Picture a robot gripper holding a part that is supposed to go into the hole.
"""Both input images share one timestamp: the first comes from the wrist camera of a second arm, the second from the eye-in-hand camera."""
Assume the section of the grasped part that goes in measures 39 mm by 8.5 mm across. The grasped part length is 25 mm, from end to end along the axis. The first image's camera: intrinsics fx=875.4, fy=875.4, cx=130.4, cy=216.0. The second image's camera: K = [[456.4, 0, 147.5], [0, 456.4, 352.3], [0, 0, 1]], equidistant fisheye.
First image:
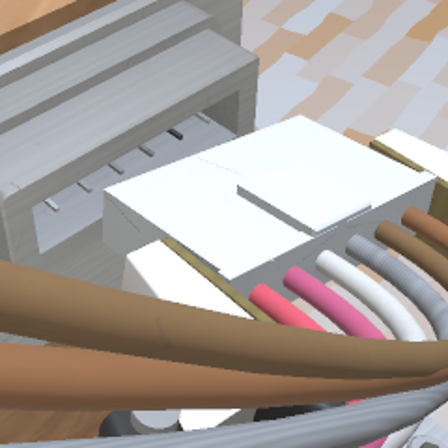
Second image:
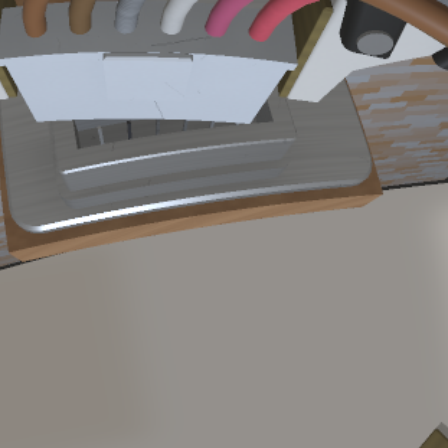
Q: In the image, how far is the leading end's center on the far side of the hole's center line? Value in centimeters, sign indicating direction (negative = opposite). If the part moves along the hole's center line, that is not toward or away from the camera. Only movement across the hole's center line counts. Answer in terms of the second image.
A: -0.2
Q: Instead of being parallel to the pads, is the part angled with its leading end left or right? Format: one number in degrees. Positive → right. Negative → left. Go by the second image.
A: -2
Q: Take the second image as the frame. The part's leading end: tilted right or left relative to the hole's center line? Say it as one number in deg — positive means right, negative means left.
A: -2
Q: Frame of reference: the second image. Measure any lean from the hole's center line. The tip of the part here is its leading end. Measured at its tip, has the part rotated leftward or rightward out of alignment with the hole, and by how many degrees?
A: Leftward, 2°
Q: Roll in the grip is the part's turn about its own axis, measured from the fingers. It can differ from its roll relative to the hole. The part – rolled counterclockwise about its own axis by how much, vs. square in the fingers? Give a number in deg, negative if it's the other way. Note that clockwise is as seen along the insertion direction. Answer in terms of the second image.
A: 0
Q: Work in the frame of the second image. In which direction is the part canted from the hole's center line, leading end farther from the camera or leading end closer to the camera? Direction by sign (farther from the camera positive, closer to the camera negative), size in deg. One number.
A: +5
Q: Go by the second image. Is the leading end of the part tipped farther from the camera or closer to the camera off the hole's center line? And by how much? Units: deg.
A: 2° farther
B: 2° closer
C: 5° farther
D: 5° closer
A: C
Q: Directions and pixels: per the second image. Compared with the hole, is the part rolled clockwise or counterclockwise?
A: Clockwise
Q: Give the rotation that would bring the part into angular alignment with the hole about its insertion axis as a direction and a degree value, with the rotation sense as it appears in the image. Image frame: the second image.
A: anticlockwise 11 deg
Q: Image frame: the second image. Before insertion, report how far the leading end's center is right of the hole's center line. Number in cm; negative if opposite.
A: -0.6
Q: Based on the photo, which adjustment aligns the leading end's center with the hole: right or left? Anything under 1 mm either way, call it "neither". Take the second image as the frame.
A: Right
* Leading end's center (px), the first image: [206, 173]
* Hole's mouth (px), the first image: [144, 168]
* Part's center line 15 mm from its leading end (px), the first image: [281, 218]
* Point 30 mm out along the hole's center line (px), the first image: [293, 278]
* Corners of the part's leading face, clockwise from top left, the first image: [102, 188], [298, 114], [291, 161], [101, 240]
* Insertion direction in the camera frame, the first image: [-0.64, -0.51, 0.57]
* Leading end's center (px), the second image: [143, 99]
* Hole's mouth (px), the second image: [173, 112]
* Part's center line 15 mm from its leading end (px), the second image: [146, 59]
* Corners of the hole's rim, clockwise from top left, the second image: [71, 109], [262, 84], [273, 121], [77, 149]
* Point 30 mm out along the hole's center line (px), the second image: [185, 16]
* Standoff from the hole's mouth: 0.7 cm
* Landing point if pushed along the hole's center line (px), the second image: [143, 116]
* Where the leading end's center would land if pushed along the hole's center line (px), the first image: [173, 150]
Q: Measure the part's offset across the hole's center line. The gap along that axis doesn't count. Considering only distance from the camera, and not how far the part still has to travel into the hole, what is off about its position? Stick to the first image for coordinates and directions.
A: It is too far from the camera
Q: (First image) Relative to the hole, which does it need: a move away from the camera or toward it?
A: toward
